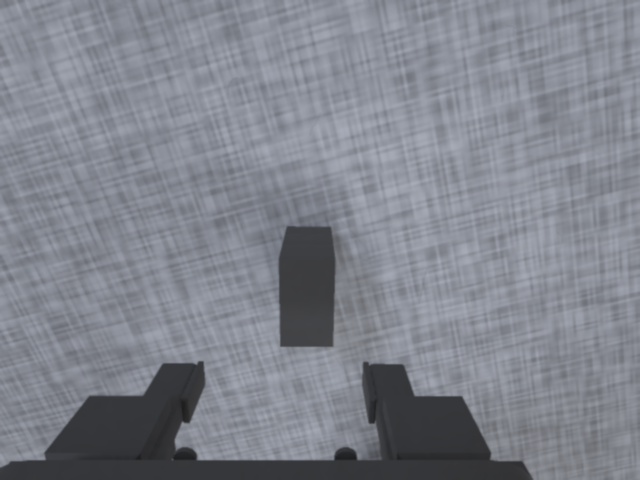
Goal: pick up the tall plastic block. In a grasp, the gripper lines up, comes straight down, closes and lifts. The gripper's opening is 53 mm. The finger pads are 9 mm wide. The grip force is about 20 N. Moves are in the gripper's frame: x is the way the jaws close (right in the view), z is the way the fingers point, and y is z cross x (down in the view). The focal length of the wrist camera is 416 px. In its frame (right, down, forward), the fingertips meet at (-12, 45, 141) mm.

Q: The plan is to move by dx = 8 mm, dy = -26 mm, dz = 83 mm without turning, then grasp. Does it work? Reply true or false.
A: false

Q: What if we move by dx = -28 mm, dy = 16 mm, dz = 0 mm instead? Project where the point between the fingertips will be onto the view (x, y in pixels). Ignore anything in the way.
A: (205, 410)

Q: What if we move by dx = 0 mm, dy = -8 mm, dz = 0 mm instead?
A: (283, 350)

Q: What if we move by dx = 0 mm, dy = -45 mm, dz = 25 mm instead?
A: (286, 223)

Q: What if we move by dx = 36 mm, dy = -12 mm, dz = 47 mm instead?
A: (372, 285)

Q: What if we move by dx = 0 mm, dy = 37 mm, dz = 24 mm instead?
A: (289, 414)

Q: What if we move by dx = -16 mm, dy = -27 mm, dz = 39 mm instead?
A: (249, 258)

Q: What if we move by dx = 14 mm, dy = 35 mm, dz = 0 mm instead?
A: (323, 455)
